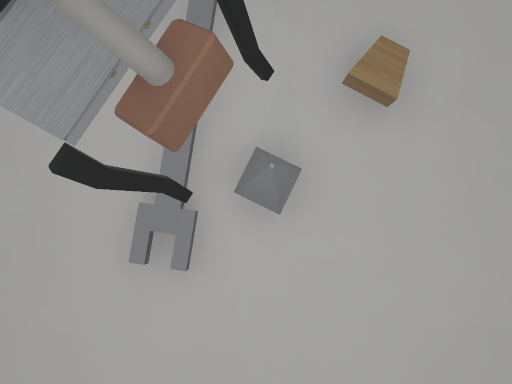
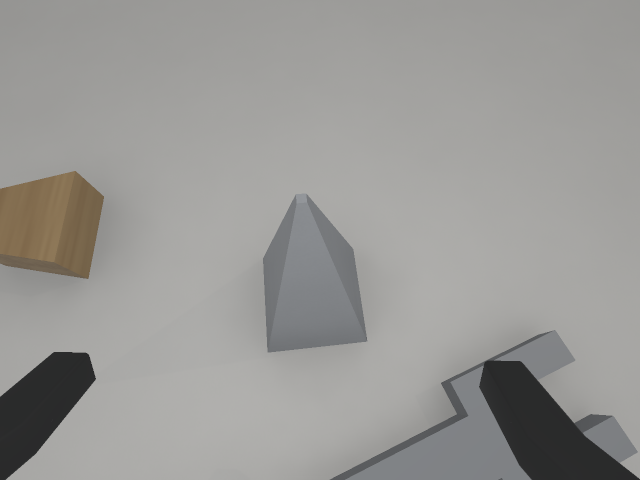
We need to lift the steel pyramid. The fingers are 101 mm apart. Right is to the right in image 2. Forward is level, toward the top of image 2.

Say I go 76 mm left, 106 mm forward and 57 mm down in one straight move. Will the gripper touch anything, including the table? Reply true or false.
true
